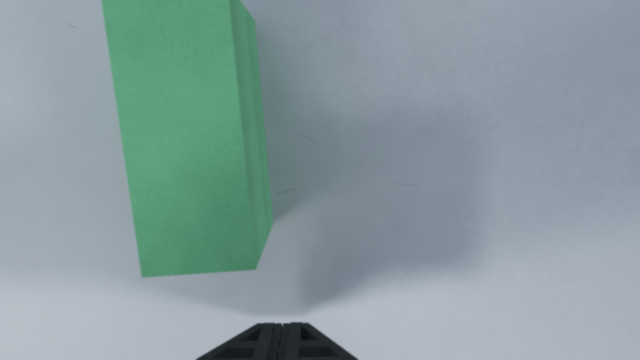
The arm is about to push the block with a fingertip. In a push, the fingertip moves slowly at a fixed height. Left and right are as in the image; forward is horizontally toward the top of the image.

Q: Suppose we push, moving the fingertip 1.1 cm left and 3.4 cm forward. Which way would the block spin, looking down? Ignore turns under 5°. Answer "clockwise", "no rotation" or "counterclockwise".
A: no rotation
